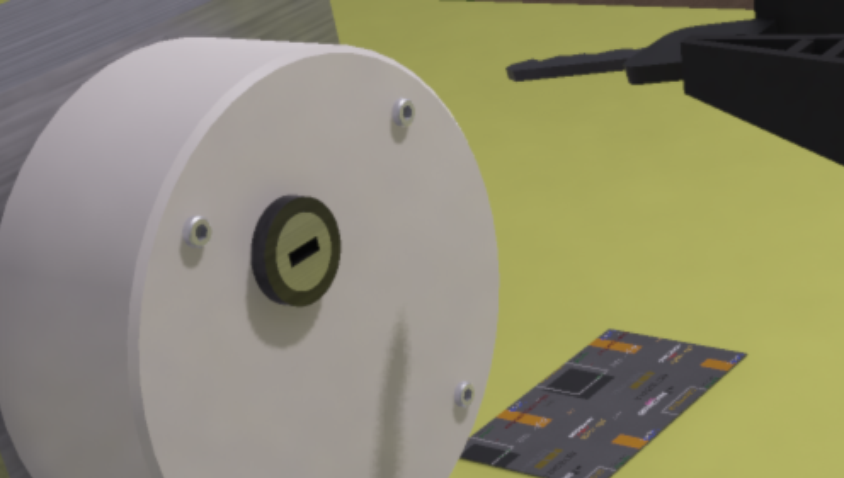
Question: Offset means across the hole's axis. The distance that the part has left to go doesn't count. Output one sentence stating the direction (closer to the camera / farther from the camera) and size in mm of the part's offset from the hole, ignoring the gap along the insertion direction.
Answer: The part is 29.4 mm farther from the camera.
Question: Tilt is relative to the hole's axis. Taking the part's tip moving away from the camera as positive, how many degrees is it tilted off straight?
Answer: 2.2°
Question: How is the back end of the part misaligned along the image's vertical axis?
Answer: Tilted up
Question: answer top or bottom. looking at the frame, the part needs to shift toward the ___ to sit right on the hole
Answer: bottom
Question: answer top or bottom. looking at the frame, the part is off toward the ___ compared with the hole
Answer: top
